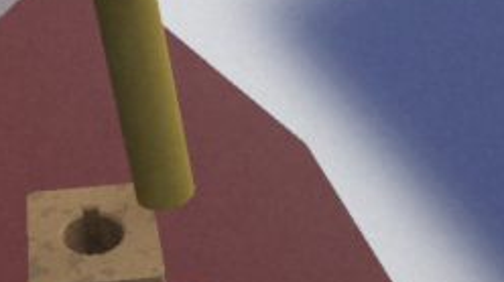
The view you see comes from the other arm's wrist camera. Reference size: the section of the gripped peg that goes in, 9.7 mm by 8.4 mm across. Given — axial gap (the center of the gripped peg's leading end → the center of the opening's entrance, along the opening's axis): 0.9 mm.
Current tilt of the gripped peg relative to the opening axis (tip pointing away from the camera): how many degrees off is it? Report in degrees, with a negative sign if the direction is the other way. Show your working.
If it were straight, the gripped peg would be seen about 51° from end-on
It's seen about 58° from end-on
Its rear end leans 58 - 51 = 7° further from the camera, so its tip points nearer to the camera
Answer: -7

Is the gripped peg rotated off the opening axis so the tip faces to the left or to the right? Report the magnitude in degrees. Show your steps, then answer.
Tip at (165, 196)
20 mm back along its center line: (140, 73)
If it were straight, that would be at (159, 80)
The difference has a component of 18.1 px to the left
At about 7.48 px/mm, that's 18.1 / 7.48 = 2.4 mm
Its rear end leans asin(2.4 / 20) = 7° that way, so its tip points to the right
Answer: right, 7 deg

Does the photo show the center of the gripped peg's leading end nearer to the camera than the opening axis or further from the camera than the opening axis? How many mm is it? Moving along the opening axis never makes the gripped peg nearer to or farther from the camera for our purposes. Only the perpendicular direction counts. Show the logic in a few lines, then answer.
Tip at (165, 196), opening at (92, 232)
Gap along the axis ≈ 0.9 mm
Pushed straight in, it lands at (166, 201)
Its miss has a component of 25.8 px further from the camera
Scale that way ≈ 4.52 px/mm
Offset = 25.8 / 4.52 = 5.7 mm
Answer: further, 5.7 mm
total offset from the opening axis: 12.1 mm
